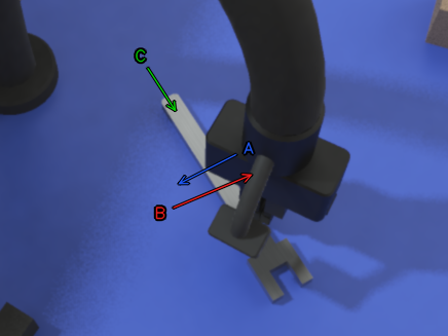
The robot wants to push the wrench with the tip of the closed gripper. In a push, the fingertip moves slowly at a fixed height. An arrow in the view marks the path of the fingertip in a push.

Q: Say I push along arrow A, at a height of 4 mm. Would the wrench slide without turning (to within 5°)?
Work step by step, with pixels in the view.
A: The push goes from [236, 154] to [179, 183].
In the view, it goes mostly left.
The center of mass is at [232, 198].
The push's line passes above the center of mass.
Pushing left, above the center of mass, turns it counterclockwise.
Answer: No
